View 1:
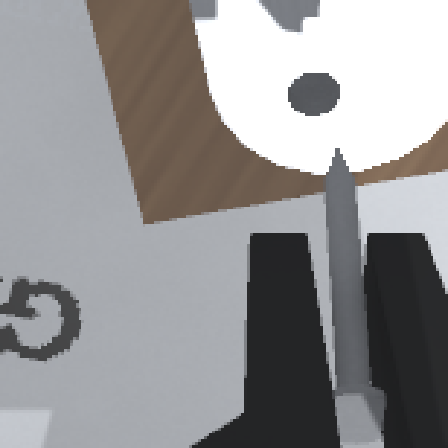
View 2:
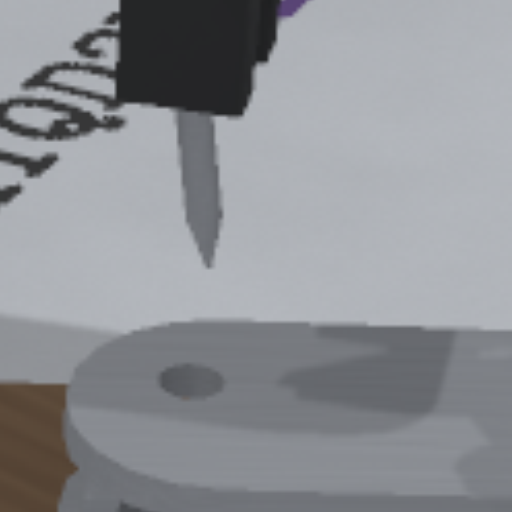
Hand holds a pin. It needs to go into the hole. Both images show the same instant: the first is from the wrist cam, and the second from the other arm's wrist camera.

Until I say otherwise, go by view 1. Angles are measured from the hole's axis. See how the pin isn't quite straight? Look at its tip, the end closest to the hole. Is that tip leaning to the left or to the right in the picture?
Right

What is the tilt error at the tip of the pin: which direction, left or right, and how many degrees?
Right, 5°

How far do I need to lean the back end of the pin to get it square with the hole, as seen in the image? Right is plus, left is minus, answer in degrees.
5°

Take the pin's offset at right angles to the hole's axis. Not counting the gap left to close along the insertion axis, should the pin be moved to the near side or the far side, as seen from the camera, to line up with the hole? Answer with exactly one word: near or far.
far

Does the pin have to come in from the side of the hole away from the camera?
No

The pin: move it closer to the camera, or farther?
Farther

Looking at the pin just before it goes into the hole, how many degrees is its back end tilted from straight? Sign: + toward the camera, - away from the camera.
-10°

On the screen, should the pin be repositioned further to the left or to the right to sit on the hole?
It should be repositioned further to the left.
